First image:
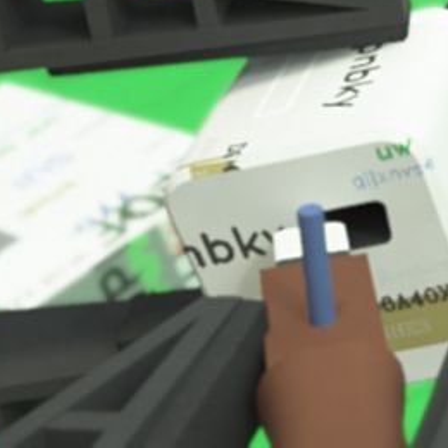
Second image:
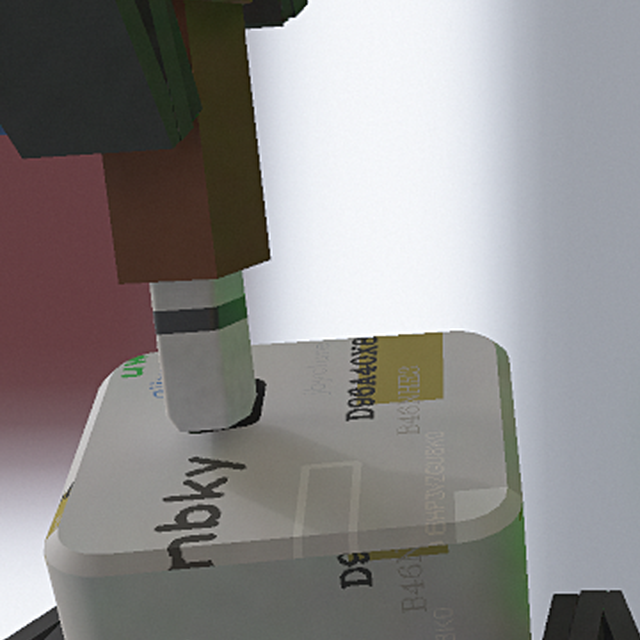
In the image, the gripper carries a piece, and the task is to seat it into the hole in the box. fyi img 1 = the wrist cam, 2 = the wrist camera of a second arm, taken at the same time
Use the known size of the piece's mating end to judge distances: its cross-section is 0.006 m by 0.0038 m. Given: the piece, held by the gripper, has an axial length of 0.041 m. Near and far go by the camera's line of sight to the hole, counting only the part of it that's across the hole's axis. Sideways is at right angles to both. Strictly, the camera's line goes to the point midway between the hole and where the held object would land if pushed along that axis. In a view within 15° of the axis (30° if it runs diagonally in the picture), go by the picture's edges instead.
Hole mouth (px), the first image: (354, 227)
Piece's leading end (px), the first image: (309, 241)
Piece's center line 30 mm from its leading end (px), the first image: (338, 434)
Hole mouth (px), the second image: (226, 403)
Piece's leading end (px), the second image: (216, 421)
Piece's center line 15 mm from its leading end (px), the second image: (186, 179)
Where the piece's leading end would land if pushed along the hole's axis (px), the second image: (218, 435)
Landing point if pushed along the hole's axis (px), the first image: (312, 235)
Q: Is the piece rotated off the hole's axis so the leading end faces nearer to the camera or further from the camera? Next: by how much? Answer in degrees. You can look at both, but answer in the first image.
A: Further, 13°
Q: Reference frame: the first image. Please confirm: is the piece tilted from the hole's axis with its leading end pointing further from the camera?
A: Yes
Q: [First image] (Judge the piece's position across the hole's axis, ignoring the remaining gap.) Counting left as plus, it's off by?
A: 3 mm
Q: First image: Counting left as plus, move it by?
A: -3 mm
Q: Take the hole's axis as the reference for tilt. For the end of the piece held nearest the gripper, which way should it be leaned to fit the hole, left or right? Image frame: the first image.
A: left
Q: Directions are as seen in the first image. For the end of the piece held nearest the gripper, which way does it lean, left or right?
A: right
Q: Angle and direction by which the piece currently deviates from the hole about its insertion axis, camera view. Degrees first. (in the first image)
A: 14° clockwise
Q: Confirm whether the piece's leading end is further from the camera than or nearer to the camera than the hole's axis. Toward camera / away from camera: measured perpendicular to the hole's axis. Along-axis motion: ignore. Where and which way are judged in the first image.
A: Further
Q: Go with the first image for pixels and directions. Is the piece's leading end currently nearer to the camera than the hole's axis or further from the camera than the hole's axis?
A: Further
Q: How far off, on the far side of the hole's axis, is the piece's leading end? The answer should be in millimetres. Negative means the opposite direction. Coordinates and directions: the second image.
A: -4
